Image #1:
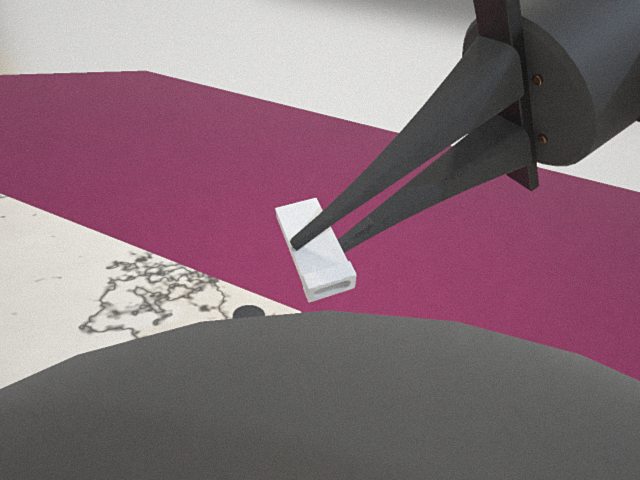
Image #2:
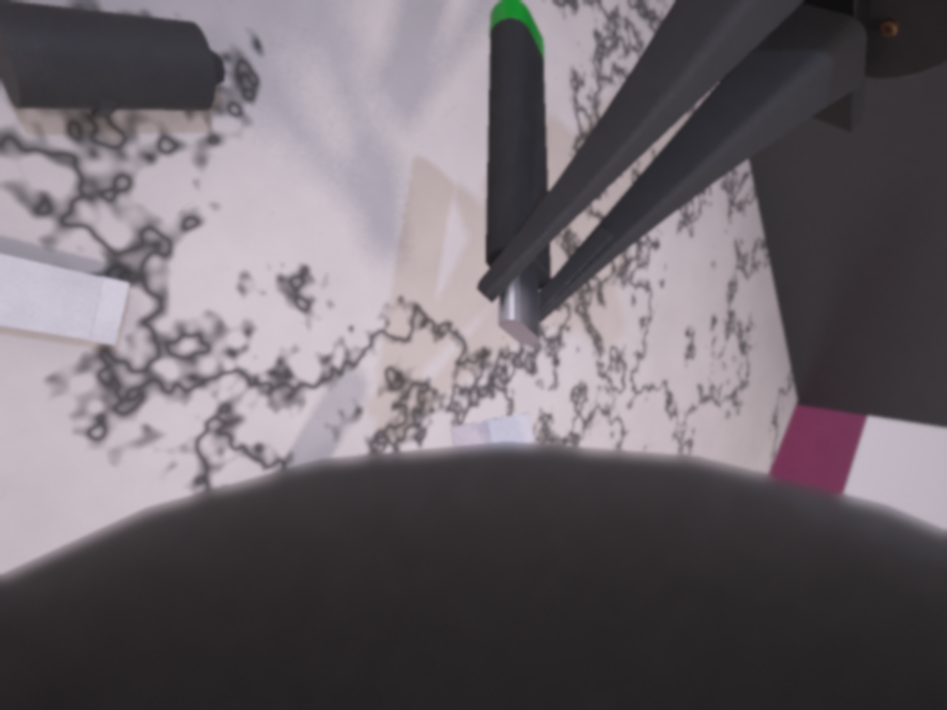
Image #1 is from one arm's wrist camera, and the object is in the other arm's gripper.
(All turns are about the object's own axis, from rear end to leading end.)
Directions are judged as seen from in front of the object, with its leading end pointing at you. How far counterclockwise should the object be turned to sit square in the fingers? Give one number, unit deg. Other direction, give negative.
27
